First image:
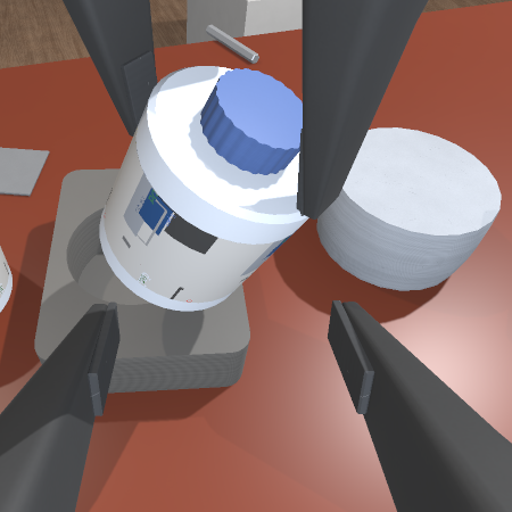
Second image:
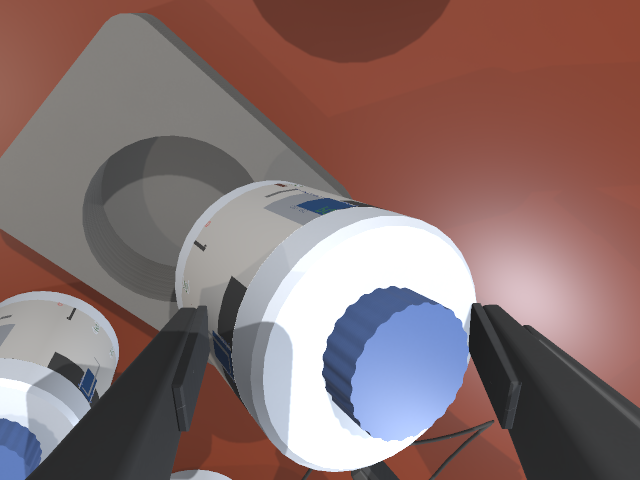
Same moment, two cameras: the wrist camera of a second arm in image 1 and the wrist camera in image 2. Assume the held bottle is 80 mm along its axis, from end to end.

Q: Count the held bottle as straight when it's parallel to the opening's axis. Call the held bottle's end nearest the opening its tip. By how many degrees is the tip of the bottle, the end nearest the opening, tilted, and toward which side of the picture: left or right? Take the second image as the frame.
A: 19.2° to the left
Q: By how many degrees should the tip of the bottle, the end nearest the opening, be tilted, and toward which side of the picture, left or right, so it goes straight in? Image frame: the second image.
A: 19.2° to the right
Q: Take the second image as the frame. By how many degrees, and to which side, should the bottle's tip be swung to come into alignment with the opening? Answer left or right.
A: 19.2 degrees, right
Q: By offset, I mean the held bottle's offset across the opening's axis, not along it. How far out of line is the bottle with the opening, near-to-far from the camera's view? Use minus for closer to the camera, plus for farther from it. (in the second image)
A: +2.1 mm
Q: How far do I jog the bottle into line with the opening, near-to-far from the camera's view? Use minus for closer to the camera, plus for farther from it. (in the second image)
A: -2.1 mm
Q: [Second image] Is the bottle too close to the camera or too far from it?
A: Too far
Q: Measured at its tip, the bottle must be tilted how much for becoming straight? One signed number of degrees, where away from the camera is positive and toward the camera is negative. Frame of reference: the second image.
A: -10.7°
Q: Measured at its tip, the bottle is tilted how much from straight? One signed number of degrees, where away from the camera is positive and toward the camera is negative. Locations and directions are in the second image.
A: +10.7°
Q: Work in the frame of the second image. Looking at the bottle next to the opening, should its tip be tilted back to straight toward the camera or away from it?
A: Its tip should be tilted back toward the camera.
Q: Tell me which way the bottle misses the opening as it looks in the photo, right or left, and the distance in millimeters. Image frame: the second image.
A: Right, 34.2 millimeters
